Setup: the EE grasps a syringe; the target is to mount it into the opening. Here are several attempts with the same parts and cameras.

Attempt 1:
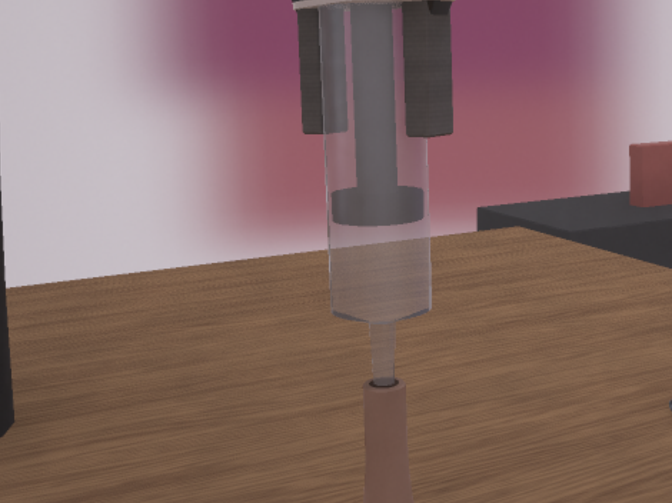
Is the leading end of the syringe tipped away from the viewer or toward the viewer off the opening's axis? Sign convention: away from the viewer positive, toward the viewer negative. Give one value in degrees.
0
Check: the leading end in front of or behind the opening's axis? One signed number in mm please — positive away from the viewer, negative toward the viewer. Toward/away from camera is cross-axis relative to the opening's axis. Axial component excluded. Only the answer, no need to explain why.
0
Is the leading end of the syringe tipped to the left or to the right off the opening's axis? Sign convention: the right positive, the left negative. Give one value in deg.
0
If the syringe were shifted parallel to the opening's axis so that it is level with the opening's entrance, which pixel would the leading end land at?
(384, 382)
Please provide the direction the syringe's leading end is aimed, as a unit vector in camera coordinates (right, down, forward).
[0.03, 0.99, 0.11]

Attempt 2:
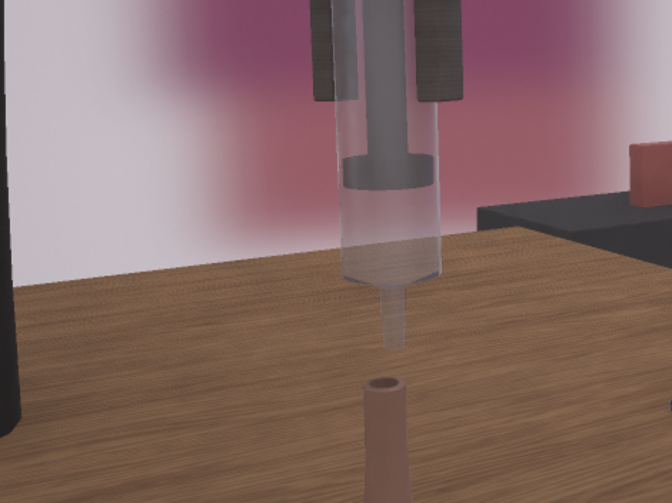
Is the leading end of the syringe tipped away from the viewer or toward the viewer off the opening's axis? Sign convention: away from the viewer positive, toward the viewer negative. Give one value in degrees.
0
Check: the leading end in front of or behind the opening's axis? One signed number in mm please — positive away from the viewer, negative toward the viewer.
3
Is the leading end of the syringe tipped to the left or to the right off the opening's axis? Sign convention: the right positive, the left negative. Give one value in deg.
0
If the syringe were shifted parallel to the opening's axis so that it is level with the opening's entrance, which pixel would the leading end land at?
(395, 377)
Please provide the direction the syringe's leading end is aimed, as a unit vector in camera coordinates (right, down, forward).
[0.03, 0.99, 0.11]

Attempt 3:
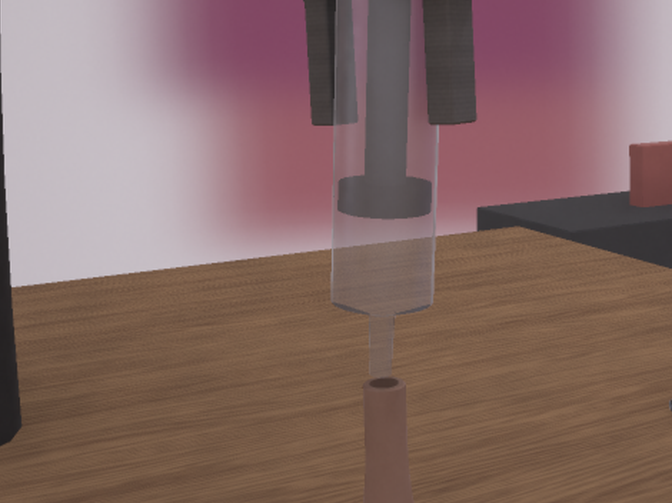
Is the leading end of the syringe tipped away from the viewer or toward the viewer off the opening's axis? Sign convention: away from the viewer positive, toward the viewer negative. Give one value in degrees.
3
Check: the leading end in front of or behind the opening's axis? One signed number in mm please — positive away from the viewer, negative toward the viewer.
-2
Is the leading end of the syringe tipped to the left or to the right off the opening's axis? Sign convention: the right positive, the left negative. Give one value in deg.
-3
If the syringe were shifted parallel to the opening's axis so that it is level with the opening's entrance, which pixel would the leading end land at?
(380, 385)
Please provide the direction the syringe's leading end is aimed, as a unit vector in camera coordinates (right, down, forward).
[-0.03, 0.99, 0.15]

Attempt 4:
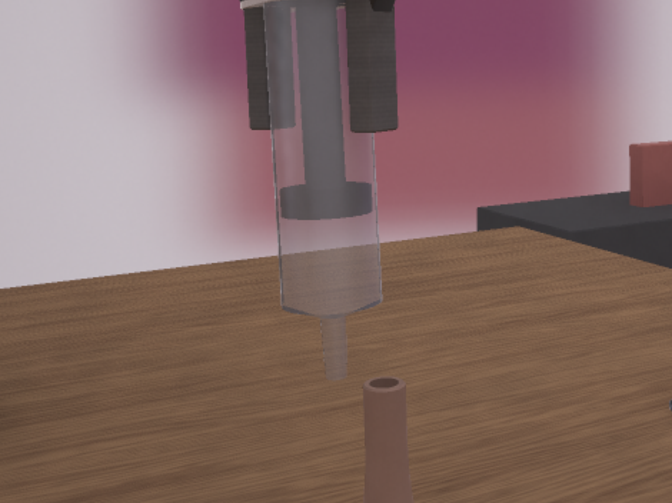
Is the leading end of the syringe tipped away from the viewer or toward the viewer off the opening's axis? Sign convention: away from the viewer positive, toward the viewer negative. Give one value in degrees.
-2
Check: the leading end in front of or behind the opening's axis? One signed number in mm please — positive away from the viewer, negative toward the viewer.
2
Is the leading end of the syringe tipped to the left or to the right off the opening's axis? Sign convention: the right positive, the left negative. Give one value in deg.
1
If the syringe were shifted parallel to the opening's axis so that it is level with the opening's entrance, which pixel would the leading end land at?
(336, 382)
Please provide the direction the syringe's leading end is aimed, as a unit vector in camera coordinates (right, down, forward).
[0.04, 1.00, 0.08]

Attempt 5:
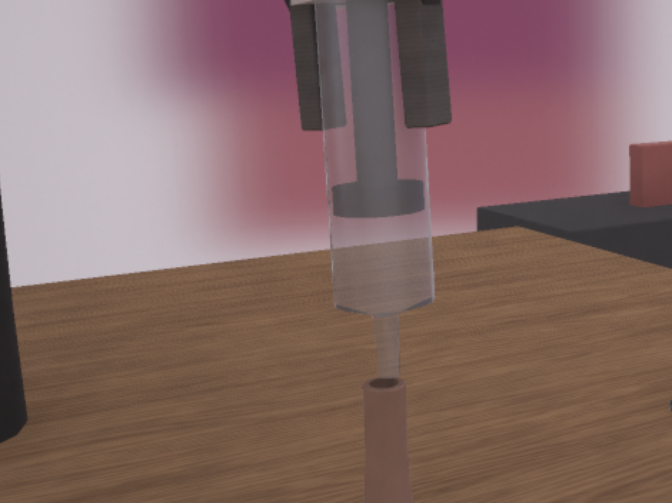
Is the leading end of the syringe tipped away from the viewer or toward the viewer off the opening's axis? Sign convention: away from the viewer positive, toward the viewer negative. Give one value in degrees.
-1
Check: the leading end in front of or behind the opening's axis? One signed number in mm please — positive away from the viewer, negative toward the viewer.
0
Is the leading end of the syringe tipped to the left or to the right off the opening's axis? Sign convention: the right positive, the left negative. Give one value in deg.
1
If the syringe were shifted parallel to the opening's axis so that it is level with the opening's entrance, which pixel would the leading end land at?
(389, 382)
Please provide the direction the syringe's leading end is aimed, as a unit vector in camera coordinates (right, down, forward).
[0.05, 0.99, 0.09]
